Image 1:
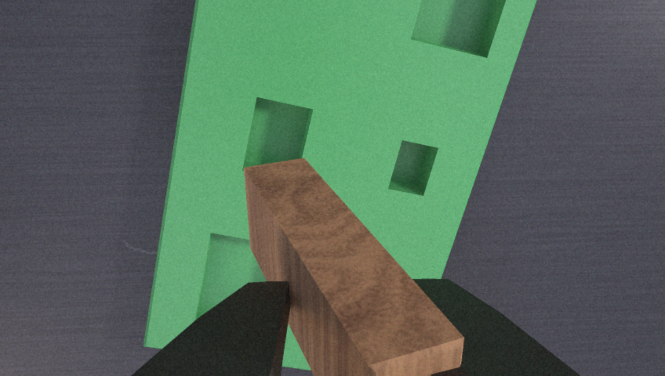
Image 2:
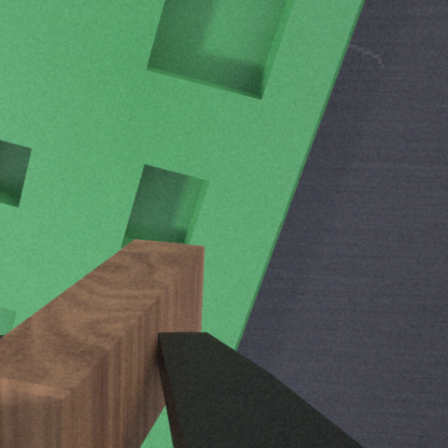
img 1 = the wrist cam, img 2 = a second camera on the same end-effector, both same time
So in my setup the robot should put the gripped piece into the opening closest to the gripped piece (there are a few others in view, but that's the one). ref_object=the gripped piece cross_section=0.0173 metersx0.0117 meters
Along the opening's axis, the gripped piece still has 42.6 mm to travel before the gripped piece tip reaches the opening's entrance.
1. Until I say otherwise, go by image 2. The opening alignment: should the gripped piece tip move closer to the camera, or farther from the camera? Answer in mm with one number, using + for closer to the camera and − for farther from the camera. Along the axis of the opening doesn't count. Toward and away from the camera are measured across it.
0
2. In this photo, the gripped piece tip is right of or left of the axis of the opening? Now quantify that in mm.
0 mm
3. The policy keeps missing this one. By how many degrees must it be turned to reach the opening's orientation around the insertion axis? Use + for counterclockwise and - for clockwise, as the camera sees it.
-15°
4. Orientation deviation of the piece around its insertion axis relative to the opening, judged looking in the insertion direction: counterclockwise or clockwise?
counterclockwise
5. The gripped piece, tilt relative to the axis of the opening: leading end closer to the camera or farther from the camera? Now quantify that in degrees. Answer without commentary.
Farther, 7°
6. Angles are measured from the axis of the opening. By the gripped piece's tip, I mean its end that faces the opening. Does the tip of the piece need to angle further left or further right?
Further left
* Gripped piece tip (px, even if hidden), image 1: [275, 202]
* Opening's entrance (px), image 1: [277, 140]
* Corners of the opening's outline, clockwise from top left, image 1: [256, 96], [313, 109], [296, 181], [242, 170]
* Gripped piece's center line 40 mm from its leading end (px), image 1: [360, 329]
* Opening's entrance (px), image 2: [164, 215]
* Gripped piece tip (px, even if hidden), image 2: [168, 292]
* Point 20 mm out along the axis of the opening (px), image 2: [166, 245]
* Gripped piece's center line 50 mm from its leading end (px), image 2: [37, 439]
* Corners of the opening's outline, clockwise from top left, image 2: [144, 164], [209, 181], [182, 264], [120, 247]
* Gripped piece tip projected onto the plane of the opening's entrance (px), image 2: [163, 215]
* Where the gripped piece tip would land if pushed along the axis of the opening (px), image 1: [277, 140]
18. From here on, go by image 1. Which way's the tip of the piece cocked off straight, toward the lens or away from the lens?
Toward
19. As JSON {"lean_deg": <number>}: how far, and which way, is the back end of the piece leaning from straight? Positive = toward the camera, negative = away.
{"lean_deg": -4}
